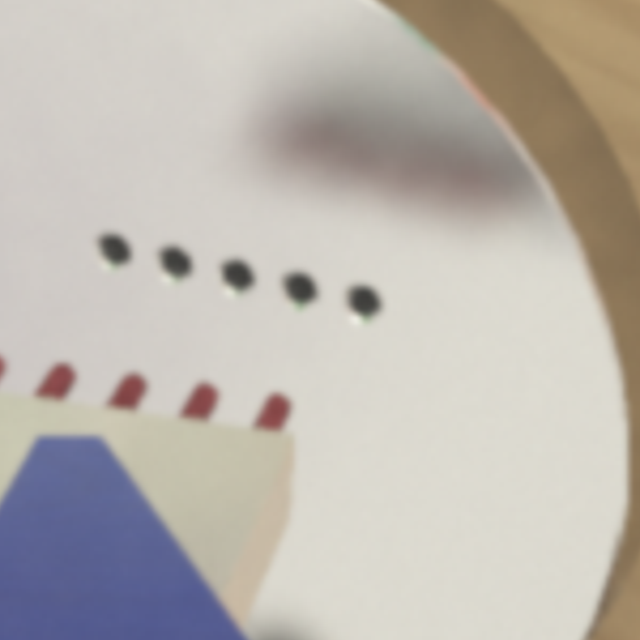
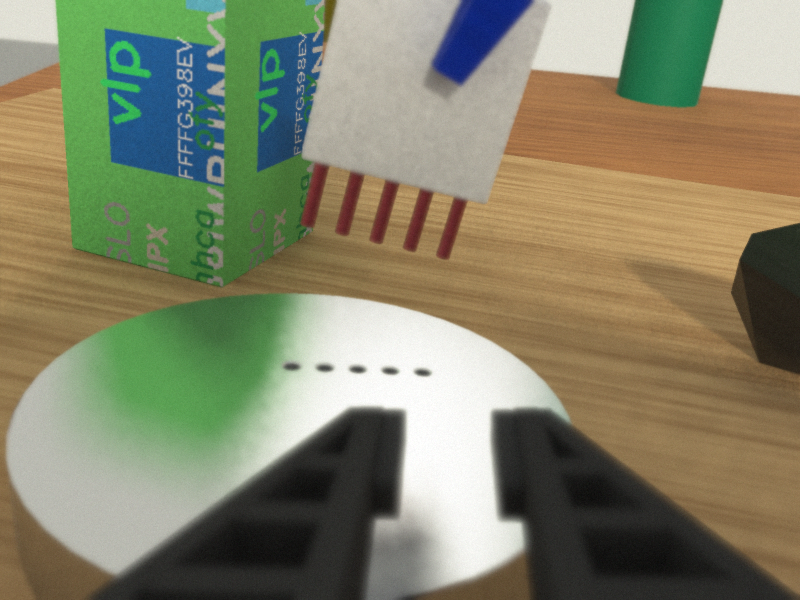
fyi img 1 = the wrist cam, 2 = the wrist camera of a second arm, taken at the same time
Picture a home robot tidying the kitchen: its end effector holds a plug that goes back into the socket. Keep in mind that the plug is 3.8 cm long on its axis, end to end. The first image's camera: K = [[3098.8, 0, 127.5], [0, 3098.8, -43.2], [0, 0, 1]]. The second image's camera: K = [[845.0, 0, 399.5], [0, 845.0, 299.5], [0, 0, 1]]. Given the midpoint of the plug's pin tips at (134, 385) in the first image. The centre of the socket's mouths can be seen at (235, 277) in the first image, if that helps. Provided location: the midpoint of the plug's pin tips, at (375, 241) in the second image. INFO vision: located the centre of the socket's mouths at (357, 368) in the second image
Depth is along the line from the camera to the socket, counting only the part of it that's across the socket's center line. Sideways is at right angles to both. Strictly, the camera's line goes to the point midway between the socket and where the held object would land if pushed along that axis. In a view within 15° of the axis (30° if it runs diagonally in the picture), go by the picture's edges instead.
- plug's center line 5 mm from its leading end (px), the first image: (116, 415)
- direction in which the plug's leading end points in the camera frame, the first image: [0.24, -0.27, 0.93]
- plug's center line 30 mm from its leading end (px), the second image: (434, 33)
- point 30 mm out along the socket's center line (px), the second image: (373, 182)
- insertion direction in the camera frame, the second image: [-0.09, 0.91, 0.41]
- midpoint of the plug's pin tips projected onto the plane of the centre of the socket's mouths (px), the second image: (364, 368)
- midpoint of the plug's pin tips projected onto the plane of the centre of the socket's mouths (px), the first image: (249, 279)
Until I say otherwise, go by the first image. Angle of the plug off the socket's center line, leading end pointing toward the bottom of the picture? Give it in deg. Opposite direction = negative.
-8
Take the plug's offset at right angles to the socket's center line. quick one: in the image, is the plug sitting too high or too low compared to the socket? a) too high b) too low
b
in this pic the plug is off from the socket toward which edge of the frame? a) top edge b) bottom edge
b
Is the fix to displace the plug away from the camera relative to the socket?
Yes
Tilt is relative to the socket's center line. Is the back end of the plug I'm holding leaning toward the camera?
Yes.
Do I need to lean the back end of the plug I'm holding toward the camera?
No.
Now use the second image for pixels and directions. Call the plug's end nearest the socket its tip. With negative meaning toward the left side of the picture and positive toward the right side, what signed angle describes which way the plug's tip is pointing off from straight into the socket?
-10°
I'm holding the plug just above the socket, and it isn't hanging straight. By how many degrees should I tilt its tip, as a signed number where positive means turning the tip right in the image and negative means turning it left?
10°
